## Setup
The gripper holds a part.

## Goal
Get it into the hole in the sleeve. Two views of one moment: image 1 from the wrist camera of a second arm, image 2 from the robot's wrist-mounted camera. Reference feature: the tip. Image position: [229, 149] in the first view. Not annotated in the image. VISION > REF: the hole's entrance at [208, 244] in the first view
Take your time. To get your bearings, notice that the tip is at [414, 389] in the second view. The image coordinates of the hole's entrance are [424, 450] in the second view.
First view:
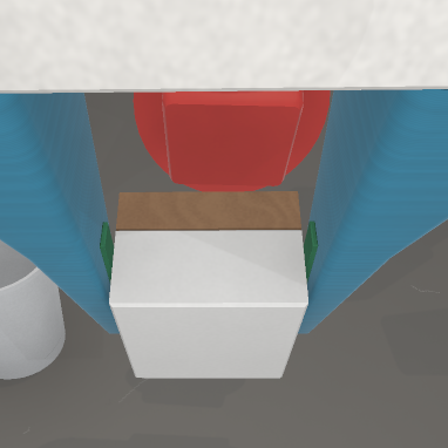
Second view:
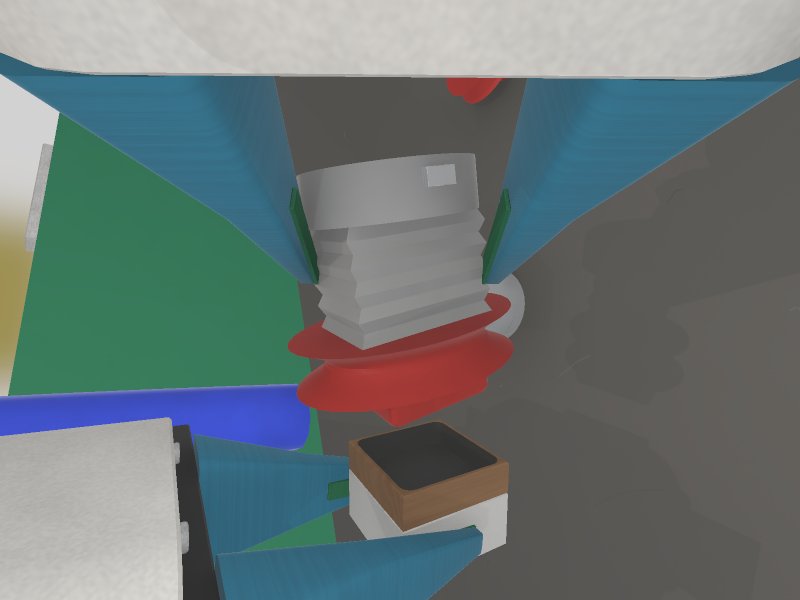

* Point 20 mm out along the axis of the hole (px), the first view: [208, 172]
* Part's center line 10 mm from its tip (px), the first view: [229, 111]
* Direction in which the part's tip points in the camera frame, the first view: [-0.03, 0.96, -0.27]
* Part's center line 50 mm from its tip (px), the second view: [389, 190]
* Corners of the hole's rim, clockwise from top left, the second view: [354, 441], [438, 420], [502, 461], [405, 493]
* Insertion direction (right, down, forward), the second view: [0.00, 0.99, 0.13]
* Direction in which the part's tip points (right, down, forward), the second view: [0.12, 0.97, 0.23]
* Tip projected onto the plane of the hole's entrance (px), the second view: [413, 463]
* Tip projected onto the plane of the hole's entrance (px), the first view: [231, 224]
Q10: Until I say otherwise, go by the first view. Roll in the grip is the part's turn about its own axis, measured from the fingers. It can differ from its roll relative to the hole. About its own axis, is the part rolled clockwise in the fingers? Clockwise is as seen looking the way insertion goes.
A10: No
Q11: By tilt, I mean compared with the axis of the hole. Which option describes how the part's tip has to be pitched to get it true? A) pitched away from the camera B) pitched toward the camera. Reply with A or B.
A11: B
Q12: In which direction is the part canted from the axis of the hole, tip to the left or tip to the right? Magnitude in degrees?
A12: Left, 2°
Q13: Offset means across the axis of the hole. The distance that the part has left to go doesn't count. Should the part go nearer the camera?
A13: No
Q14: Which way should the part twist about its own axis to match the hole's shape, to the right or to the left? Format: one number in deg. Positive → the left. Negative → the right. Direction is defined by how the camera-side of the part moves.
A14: 1
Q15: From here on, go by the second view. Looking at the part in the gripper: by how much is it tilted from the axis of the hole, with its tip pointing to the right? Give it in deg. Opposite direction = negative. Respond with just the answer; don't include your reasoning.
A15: 7
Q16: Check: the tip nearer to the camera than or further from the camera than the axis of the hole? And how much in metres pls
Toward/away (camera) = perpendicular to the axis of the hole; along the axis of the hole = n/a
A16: Nearer, 0.0072 m
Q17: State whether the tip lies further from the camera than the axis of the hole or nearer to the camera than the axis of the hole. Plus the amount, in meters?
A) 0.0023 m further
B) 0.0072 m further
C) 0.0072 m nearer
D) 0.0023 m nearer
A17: C
